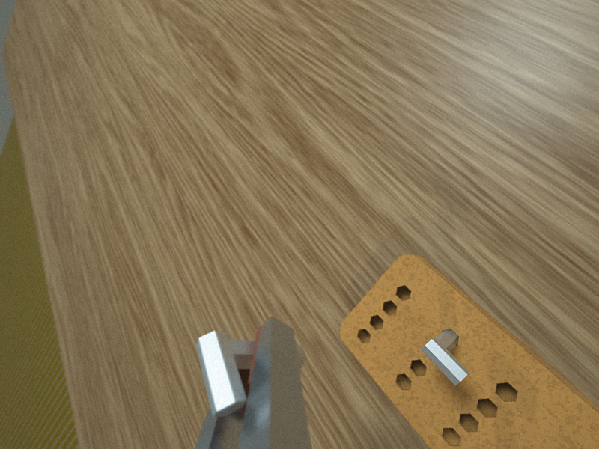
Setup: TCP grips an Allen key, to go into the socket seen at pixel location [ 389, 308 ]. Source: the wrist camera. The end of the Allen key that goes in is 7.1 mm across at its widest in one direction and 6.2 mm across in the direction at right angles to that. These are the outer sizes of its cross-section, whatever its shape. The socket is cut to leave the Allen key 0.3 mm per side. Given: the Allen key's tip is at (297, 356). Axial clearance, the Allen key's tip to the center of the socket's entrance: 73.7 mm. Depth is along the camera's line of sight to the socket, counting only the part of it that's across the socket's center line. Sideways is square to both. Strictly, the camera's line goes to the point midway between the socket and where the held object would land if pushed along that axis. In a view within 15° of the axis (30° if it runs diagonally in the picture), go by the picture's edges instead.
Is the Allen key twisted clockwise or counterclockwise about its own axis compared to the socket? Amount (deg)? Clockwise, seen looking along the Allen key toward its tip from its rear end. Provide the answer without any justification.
8° clockwise

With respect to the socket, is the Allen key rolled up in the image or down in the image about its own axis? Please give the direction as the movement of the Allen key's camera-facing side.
Down

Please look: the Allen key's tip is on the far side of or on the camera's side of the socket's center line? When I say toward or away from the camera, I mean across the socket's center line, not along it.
Far side

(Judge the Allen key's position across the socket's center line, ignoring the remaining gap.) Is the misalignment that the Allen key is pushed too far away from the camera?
Yes

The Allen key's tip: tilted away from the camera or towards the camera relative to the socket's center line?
Away

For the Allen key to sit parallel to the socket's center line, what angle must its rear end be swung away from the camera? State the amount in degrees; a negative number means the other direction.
9

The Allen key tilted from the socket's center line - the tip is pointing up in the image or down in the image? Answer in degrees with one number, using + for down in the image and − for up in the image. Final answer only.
12
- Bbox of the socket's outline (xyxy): [382, 300, 396, 315]
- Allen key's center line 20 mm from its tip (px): (254, 355)
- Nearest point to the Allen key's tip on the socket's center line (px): (300, 337)
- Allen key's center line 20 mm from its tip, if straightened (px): (249, 376)
